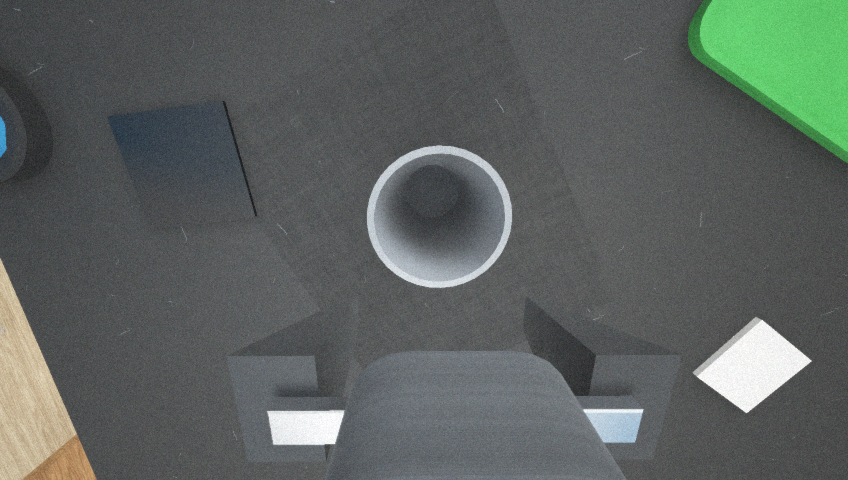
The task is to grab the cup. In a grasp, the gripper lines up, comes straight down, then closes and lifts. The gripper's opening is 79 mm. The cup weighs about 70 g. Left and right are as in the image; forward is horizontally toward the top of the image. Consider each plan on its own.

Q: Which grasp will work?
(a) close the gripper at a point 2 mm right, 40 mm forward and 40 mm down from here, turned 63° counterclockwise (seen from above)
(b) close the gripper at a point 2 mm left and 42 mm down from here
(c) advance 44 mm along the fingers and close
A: (a)

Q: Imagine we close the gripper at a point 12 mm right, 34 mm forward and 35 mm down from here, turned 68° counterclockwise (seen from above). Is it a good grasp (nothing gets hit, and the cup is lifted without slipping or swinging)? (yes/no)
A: yes

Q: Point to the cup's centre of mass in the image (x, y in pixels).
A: [434, 202]
